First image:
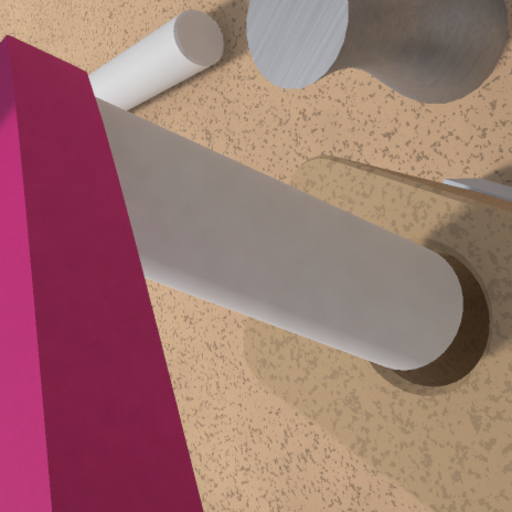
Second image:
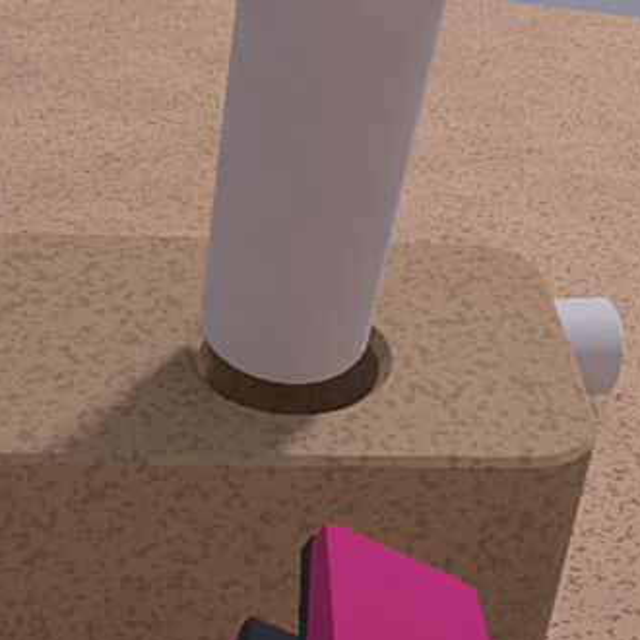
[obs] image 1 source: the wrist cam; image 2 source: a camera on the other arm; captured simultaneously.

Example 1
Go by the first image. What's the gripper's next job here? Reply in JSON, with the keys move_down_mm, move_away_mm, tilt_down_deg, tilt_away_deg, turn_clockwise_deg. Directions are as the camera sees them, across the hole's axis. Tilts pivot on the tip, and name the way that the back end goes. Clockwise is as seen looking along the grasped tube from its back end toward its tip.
{"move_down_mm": 1.2, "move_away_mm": 1.8, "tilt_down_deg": 10, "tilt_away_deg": -1, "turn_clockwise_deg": 0}
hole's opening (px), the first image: x=417, y=314
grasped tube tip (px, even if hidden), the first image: x=406, y=307
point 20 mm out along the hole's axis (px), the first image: x=353, y=305
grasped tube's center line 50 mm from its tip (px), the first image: x=234, y=236
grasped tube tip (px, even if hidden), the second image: x=283, y=327
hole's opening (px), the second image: x=289, y=352
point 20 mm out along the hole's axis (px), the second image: x=297, y=246
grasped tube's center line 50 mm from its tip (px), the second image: x=331, y=56
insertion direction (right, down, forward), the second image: [-0.09, 0.73, 0.68]
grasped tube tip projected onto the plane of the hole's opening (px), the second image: x=281, y=358
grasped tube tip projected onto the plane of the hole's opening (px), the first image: x=424, y=310
